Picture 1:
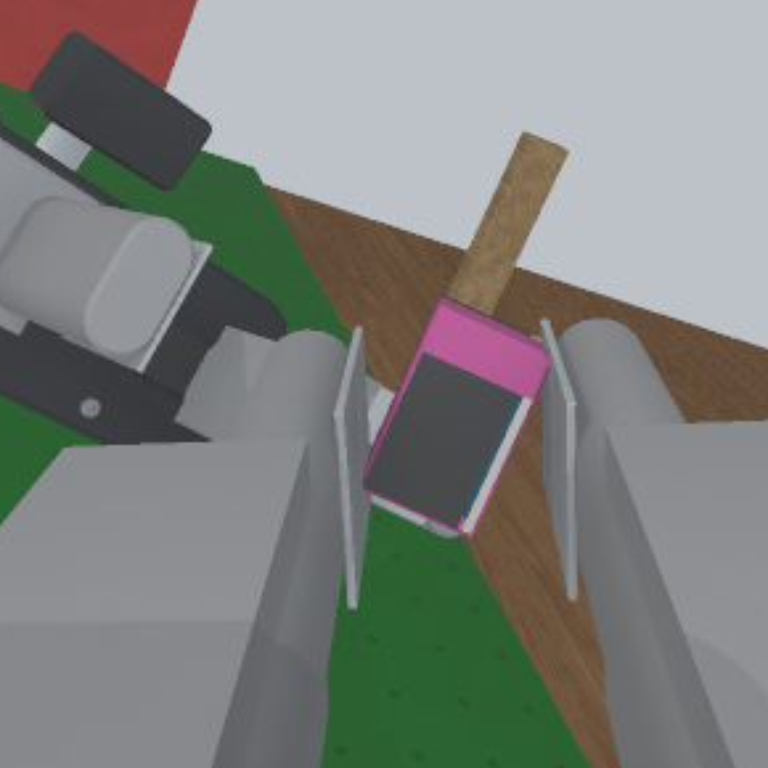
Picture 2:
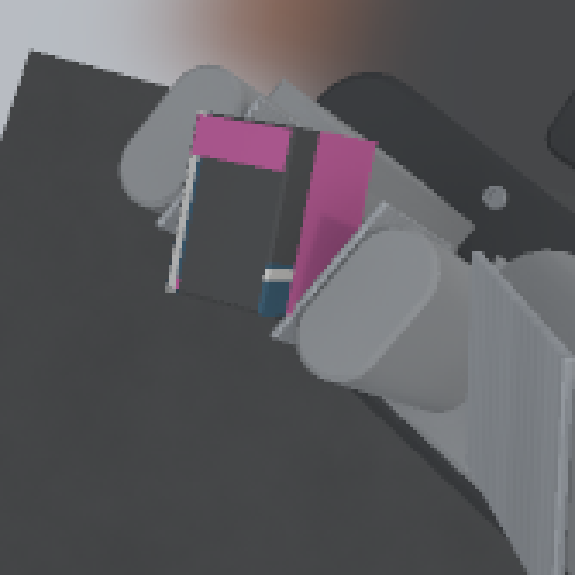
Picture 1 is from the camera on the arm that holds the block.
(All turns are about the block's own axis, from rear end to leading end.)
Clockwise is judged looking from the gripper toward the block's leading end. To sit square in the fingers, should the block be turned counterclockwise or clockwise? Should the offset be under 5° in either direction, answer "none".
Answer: Counterclockwise
